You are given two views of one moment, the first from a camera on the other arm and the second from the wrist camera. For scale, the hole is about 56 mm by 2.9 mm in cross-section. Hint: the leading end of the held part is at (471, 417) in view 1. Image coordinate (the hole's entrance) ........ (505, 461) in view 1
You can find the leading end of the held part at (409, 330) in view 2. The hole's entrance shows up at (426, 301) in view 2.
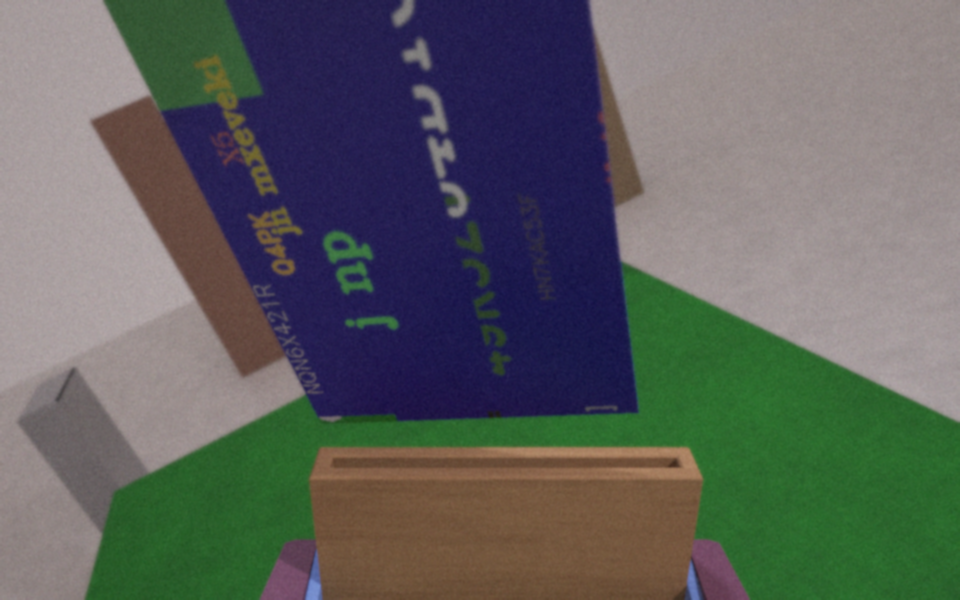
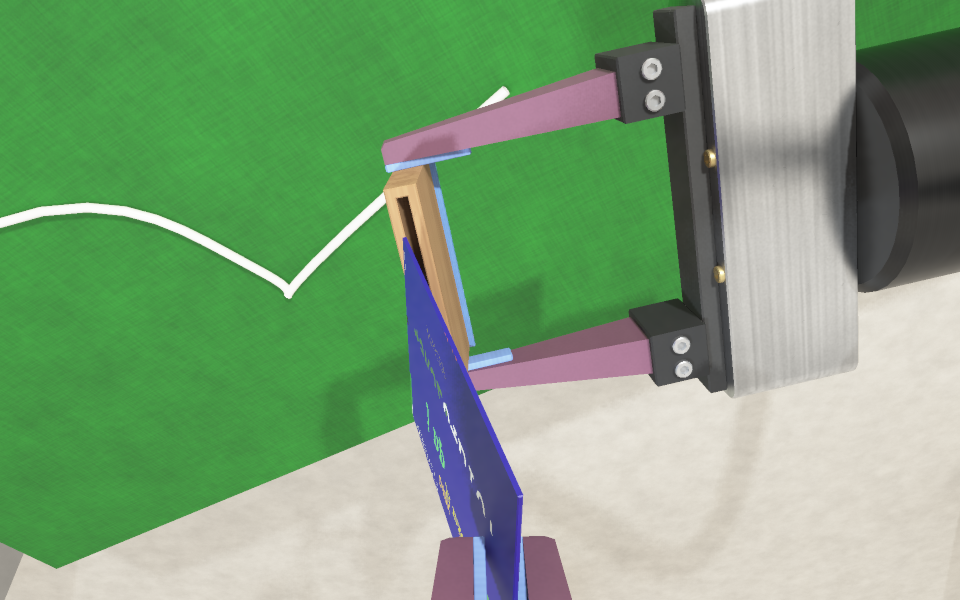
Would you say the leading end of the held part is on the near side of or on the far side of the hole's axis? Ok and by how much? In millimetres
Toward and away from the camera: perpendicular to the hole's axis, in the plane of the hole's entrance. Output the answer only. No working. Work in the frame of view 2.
Far side, 7.2 mm
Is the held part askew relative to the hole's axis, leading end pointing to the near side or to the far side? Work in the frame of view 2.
Near side
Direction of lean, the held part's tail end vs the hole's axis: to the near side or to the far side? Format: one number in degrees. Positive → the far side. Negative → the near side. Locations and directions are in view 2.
6
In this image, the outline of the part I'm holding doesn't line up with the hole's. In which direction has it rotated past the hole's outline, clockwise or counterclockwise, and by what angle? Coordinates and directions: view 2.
Clockwise, 10°.
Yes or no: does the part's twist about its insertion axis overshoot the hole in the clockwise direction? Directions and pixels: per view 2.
Yes
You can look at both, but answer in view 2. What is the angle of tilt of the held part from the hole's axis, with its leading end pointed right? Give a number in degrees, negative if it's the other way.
-19
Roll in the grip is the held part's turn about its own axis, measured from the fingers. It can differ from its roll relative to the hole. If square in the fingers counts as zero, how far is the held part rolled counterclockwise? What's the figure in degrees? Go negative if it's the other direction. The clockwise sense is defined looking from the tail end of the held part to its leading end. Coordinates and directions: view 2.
0
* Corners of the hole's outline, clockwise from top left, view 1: (332, 456), (676, 456), (681, 466), (329, 466)
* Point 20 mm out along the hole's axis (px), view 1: (507, 351)
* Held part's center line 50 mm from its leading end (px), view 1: (384, 149)
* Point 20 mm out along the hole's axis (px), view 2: (420, 333)
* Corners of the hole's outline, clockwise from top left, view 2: (395, 198), (407, 196), (454, 393), (444, 395)
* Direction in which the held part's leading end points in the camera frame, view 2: [-0.27, -0.51, 0.82]
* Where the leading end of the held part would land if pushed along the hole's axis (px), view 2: (410, 323)
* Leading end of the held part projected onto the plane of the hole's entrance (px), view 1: (471, 441)
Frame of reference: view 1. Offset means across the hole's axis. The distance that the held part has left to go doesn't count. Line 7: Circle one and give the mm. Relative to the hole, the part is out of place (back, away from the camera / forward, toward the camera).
Back, away from the camera, 5.4 mm
